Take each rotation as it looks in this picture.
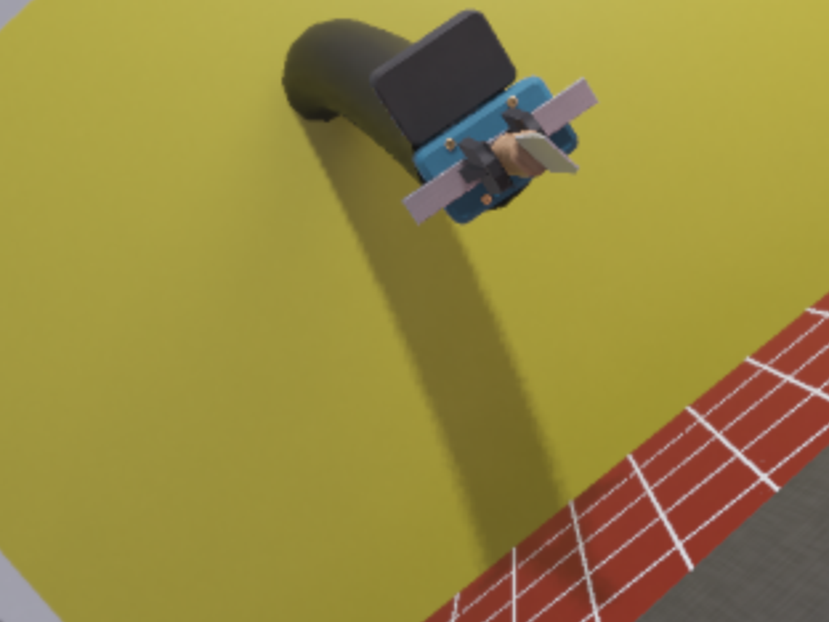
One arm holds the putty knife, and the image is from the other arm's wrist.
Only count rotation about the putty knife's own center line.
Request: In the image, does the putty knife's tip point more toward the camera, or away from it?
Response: Toward
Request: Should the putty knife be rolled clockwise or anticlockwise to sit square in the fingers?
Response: Clockwise
